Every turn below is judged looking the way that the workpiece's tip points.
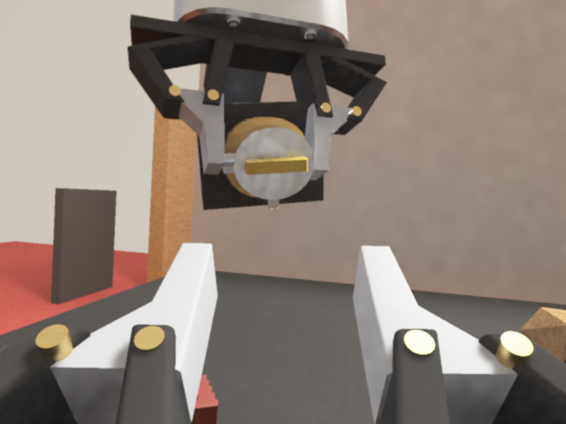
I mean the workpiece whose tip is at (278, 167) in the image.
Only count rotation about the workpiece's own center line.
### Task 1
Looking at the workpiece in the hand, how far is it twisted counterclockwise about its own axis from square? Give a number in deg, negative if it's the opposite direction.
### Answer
-8
